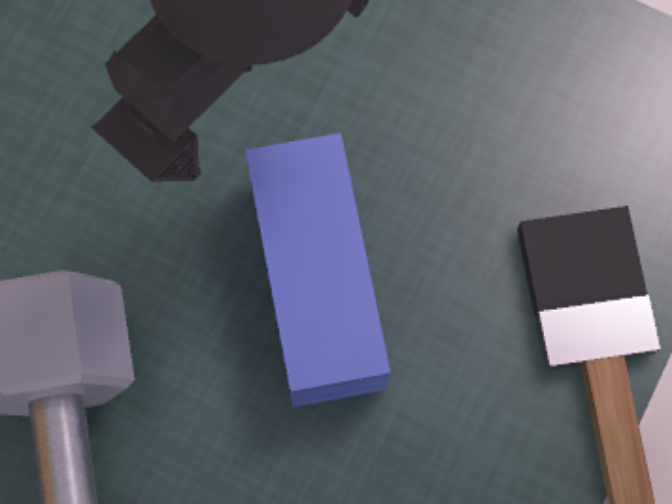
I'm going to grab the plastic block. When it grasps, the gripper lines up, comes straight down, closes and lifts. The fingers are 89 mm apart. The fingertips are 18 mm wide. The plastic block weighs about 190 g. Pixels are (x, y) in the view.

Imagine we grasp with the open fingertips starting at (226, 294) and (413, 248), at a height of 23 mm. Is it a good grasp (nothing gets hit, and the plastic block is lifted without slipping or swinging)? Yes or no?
Yes
